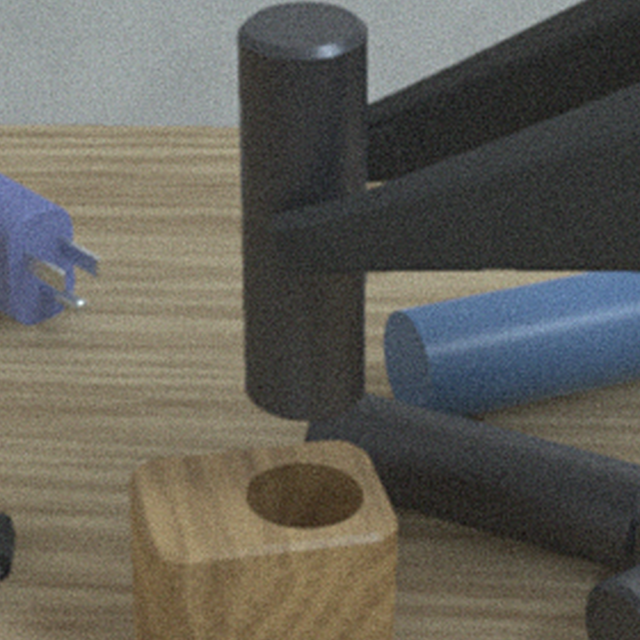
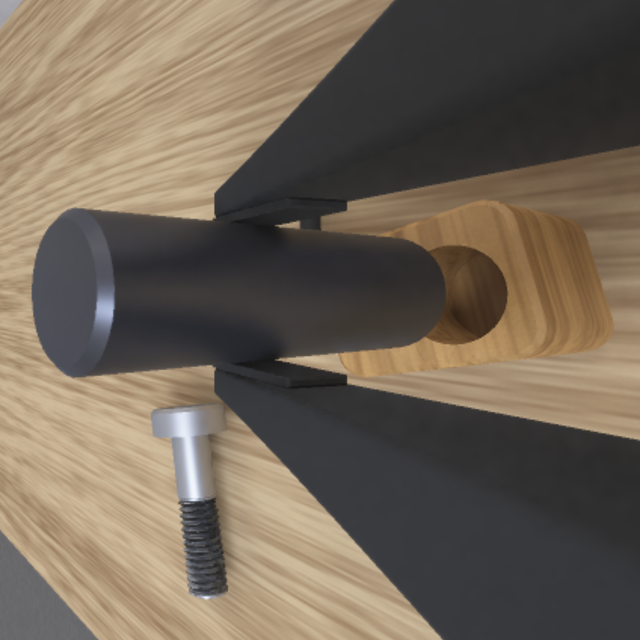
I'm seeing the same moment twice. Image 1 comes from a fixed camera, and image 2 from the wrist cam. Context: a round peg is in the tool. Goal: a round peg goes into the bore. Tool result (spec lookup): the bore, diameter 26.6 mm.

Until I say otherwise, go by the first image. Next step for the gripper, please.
It's lined up and straight, so slide it straight in.
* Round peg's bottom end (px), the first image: (304, 392)
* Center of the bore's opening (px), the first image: (304, 495)
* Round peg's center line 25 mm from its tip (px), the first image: (304, 294)
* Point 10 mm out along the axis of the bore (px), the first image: (304, 458)
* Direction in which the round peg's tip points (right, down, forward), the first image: [0.06, 0.86, 0.51]
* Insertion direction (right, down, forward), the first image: [0.05, 0.87, 0.49]
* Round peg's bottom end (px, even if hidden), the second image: (391, 292)
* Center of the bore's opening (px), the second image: (449, 294)
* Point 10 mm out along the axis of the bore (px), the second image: (429, 294)
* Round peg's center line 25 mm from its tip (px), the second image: (324, 292)
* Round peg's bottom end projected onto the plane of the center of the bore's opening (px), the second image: (449, 294)
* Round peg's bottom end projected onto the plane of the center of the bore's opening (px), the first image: (304, 495)
